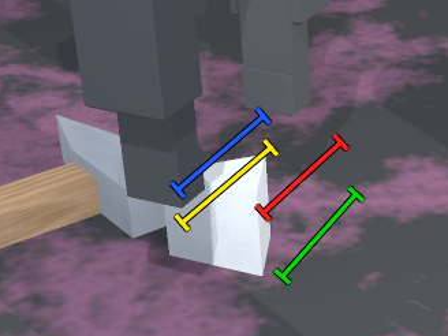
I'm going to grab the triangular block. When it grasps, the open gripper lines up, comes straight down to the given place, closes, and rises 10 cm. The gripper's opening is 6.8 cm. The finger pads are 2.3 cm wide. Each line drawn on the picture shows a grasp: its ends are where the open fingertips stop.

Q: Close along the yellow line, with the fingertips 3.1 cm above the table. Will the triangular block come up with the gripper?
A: Yes
